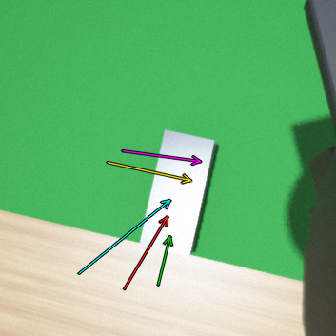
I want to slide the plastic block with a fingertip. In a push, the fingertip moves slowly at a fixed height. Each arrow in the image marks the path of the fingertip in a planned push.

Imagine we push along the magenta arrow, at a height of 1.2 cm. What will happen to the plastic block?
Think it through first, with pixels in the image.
The push goes from (122, 150) to (200, 161).
In the image, it goes mostly right.
The center of mass is at (179, 193).
The push's line passes above the center of mass.
Pushing right, above the center of mass, turns it clockwise.
Answer: It slides, and turns clockwise by about 45° (seen from above).
